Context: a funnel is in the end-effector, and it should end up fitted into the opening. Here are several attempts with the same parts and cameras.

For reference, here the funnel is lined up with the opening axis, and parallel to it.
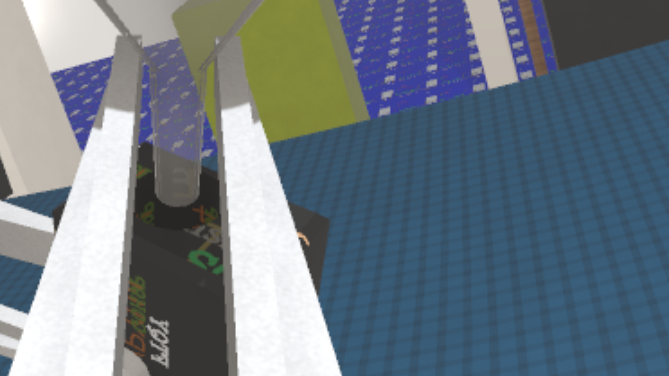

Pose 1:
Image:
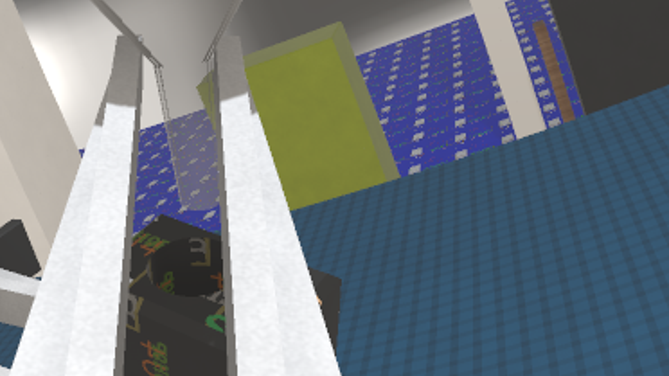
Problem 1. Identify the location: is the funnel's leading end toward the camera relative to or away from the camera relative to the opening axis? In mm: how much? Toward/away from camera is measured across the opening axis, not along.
2.4 mm toward

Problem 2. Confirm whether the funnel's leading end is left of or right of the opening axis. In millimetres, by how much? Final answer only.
2.3 mm right

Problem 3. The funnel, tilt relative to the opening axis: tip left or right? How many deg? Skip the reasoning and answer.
4.3° right

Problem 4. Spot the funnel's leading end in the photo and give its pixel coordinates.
(201, 198)

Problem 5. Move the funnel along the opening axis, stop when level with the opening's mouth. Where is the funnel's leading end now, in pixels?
(205, 272)

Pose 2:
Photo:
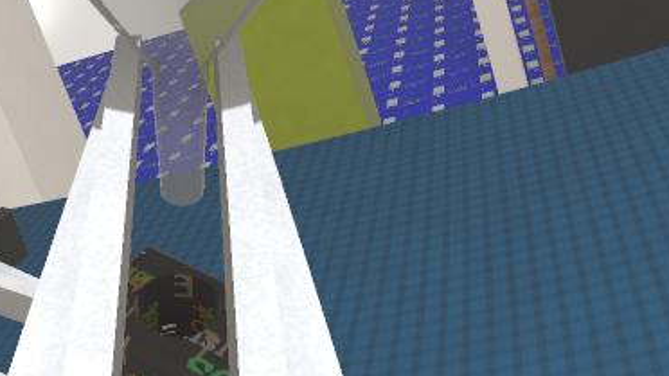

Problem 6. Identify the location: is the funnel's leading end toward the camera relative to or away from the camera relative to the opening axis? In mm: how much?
1.4 mm toward

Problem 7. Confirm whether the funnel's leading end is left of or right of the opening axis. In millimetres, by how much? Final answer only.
1.3 mm right

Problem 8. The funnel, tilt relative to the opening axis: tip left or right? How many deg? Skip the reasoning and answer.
0.4° right

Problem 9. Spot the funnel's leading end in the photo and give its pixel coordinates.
(182, 192)

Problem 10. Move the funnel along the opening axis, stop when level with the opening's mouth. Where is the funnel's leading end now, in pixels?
(183, 309)

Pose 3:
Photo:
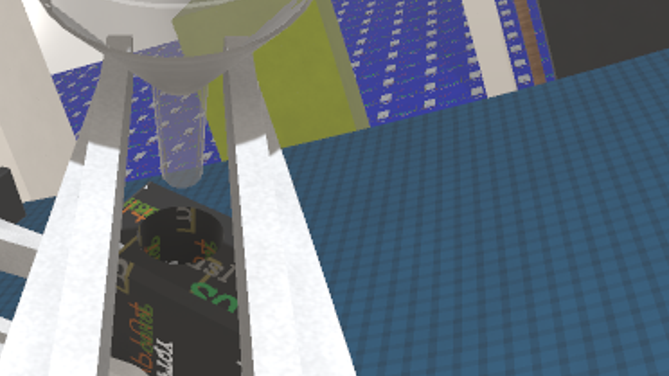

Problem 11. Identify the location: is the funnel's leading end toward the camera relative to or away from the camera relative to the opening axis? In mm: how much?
4.8 mm toward

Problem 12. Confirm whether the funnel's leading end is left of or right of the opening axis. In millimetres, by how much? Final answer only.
0.1 mm right

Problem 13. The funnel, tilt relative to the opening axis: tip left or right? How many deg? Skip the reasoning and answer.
1.1° right

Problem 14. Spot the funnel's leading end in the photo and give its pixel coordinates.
(181, 171)

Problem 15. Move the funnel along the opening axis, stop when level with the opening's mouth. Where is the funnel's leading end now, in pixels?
(180, 248)

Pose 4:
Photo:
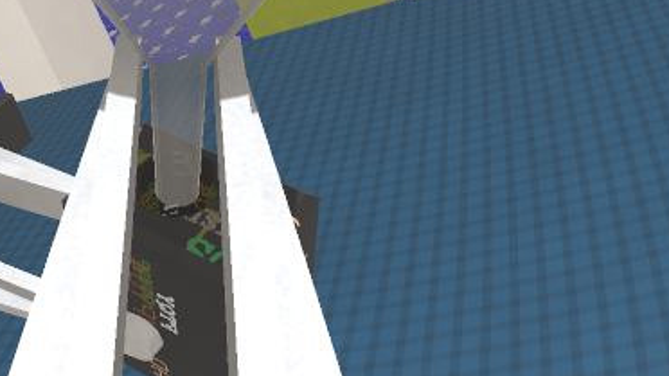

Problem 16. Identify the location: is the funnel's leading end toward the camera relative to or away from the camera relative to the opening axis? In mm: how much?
10.5 mm toward

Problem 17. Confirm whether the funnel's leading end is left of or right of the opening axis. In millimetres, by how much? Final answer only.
0.0 mm

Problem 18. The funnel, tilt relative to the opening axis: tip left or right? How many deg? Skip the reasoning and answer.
4.2° left

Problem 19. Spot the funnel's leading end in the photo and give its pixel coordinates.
(177, 193)

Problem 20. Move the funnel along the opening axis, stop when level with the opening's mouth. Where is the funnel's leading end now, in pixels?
(179, 220)

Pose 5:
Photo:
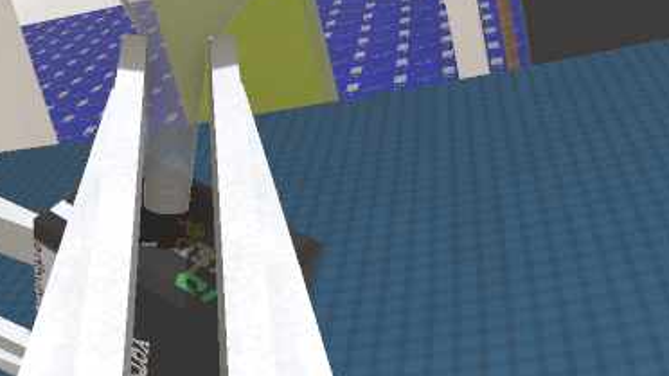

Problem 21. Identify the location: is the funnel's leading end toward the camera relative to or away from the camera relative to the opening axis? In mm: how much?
0.0 mm

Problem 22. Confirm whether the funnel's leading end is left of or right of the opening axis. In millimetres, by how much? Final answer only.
0.0 mm

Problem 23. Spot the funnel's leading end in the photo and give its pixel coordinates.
(166, 206)

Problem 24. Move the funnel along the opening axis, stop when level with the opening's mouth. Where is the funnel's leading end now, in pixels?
(165, 212)

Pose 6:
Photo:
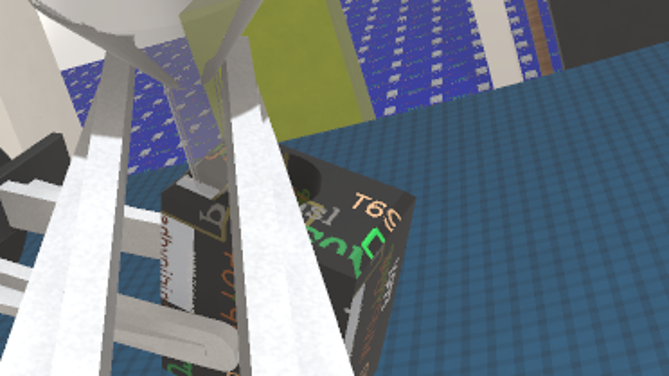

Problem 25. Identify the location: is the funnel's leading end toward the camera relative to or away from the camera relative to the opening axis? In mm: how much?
8.8 mm toward

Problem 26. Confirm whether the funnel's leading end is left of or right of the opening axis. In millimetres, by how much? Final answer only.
12.6 mm left

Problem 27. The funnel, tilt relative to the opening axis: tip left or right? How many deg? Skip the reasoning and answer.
10.1° right

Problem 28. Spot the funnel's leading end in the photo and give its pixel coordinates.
(215, 179)

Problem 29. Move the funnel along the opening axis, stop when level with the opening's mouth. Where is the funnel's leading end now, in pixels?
(214, 201)

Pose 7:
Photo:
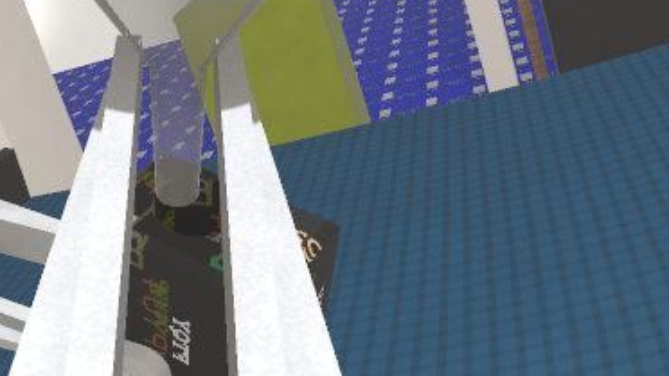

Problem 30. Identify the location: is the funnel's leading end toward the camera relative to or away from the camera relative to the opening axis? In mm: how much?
8.1 mm toward

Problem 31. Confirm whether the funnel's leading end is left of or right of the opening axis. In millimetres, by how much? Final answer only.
4.2 mm left

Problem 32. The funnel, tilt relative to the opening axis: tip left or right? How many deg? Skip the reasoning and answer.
0.0°

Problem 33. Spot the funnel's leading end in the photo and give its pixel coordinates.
(177, 193)

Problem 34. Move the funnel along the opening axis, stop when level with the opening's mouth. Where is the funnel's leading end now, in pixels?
(176, 231)
